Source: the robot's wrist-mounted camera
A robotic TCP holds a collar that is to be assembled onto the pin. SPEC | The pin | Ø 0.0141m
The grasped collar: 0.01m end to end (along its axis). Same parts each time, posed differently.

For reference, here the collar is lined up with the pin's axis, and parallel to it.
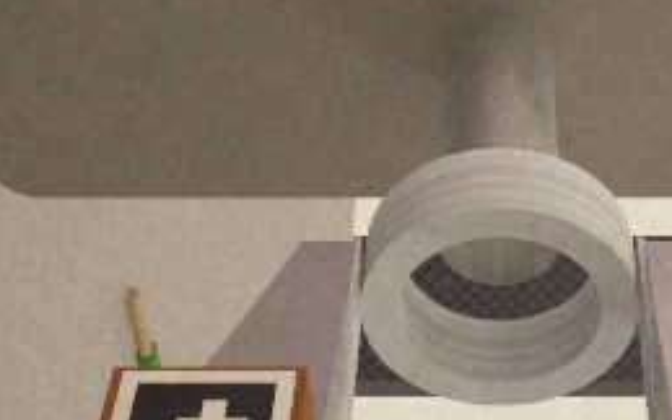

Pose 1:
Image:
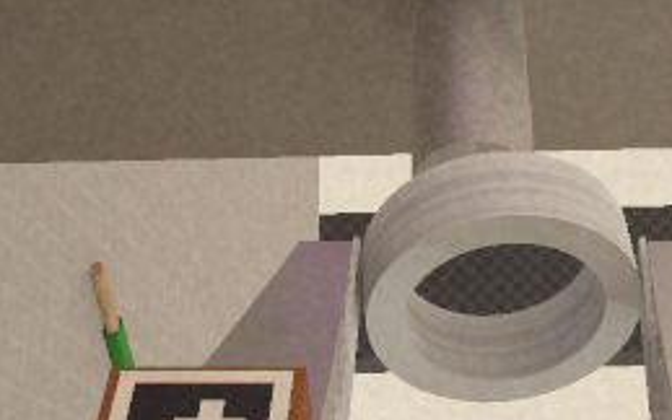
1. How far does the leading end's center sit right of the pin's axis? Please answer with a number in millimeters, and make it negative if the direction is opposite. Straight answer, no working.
2.1
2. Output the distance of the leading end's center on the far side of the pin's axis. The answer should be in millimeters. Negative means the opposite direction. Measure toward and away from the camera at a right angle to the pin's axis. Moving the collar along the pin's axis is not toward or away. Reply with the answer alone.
6.0
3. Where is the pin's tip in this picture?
(473, 190)
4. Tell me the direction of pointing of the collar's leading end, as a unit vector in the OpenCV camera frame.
[-0.11, -0.74, 0.67]

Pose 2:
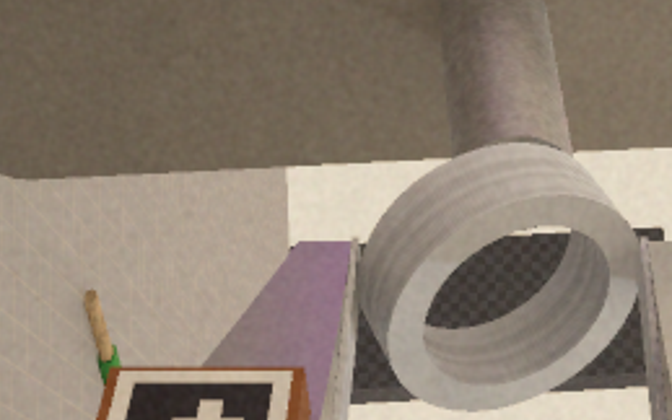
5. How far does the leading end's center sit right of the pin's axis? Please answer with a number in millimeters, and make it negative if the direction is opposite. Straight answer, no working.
-4.6
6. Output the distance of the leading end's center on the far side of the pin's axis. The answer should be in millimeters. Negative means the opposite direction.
4.0
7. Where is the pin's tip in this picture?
(515, 185)
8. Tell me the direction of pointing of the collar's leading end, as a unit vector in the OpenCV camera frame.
[-0.40, -0.63, 0.67]
